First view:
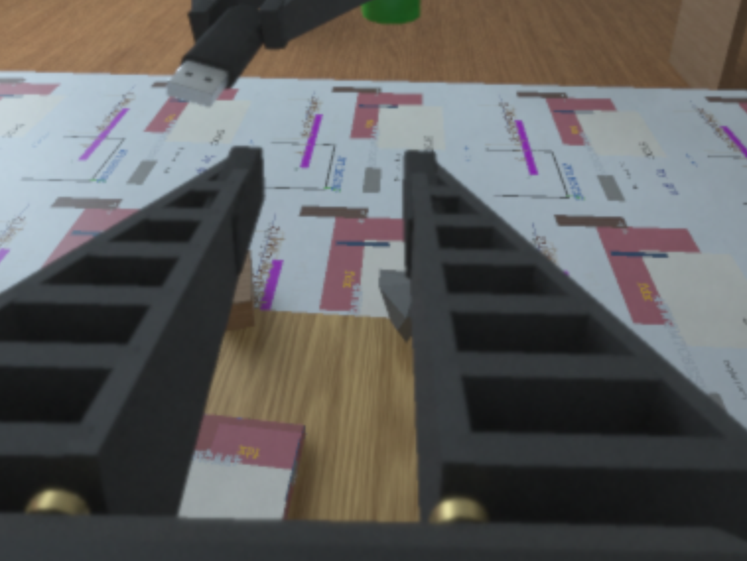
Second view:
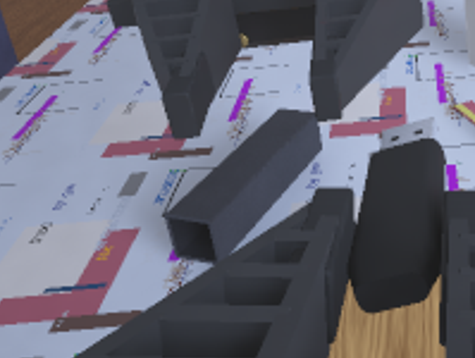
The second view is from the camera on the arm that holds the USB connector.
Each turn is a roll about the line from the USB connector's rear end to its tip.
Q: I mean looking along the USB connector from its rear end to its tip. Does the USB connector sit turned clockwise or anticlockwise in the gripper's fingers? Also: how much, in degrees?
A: Anticlockwise, 19 deg
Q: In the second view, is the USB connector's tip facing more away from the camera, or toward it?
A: Away
